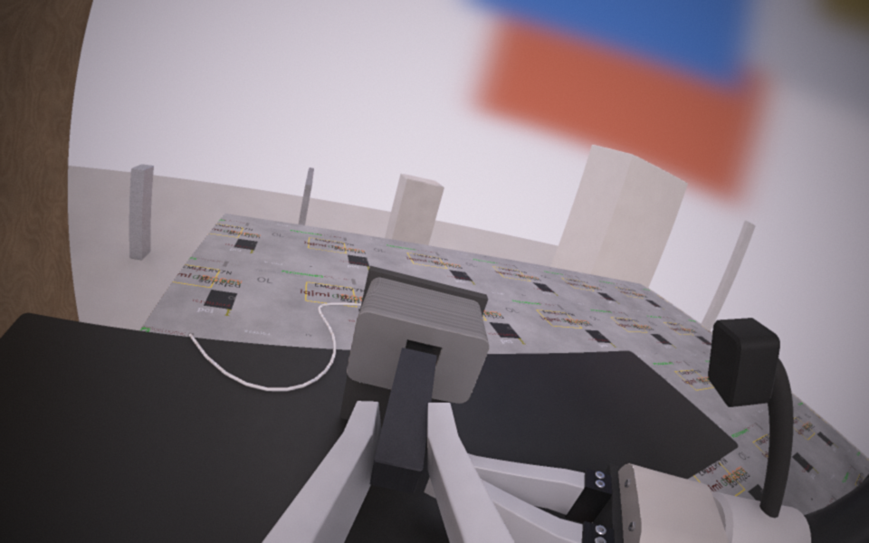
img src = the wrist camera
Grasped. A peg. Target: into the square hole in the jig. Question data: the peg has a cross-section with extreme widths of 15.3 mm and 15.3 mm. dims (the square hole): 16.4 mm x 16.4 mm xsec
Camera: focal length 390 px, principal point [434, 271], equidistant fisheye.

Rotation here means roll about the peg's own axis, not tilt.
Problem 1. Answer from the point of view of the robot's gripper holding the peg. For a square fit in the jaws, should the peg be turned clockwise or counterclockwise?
Counterclockwise

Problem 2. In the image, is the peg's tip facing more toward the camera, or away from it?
Away

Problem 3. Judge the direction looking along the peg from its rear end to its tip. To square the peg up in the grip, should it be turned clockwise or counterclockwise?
Counterclockwise

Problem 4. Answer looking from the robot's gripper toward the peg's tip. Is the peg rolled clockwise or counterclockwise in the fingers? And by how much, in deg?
Clockwise, 12 deg
